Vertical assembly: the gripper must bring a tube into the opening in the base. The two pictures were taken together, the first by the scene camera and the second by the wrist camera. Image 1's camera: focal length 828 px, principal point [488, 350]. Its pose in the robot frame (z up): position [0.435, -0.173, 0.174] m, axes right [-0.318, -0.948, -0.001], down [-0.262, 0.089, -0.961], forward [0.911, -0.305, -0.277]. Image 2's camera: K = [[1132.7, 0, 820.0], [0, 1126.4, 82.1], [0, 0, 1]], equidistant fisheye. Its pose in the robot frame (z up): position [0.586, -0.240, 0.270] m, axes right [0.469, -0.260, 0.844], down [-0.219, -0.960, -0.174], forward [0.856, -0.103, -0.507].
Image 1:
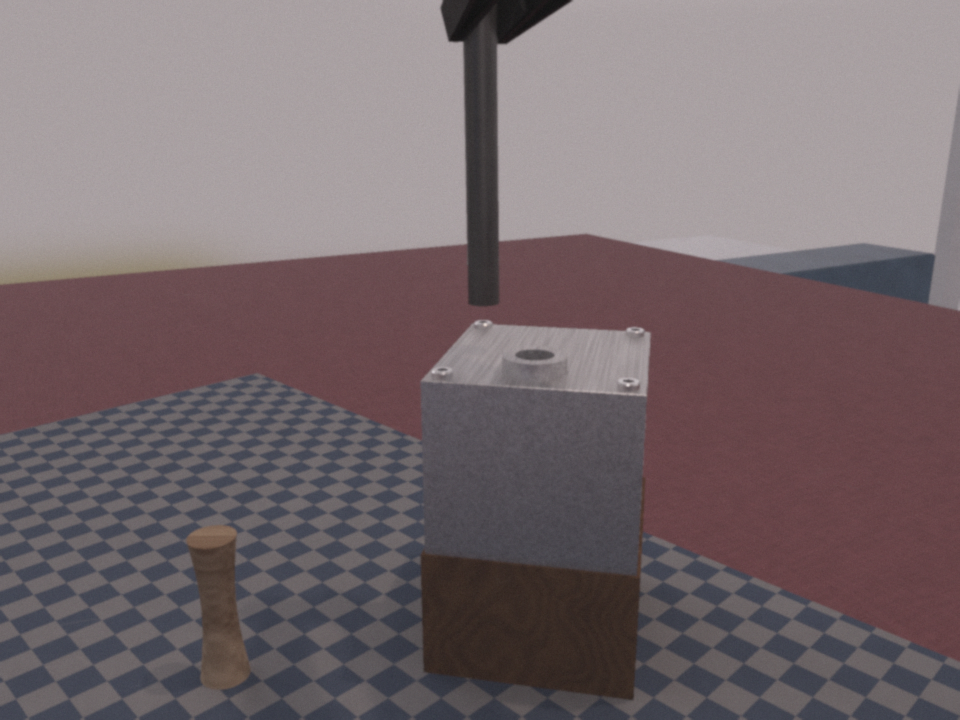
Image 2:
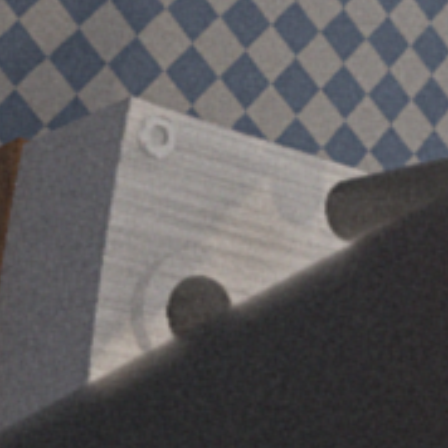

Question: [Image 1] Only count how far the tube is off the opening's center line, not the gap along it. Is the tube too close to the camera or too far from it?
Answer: Too far

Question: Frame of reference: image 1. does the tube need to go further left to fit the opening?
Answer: no

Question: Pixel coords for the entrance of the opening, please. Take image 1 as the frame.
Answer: [534, 354]

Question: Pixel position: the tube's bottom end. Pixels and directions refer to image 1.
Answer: [483, 303]

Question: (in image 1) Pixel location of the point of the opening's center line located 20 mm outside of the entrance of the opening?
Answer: [535, 292]

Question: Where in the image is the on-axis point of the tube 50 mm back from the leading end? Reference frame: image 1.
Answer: [481, 151]

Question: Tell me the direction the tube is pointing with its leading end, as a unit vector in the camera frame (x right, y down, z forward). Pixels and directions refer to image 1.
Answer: [0.01, 0.96, 0.27]

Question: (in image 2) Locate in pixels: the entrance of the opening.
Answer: [200, 314]

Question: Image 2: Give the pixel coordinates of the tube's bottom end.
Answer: [351, 211]

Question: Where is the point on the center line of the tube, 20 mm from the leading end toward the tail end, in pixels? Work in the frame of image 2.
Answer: [424, 197]

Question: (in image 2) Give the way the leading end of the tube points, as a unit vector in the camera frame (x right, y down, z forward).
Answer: [-0.85, 0.18, 0.50]

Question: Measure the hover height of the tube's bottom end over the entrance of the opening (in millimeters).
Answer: 11 mm

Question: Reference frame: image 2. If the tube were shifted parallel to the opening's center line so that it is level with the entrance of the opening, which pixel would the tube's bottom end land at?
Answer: [315, 217]

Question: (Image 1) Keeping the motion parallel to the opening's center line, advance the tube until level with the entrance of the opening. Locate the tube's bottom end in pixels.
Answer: [483, 335]
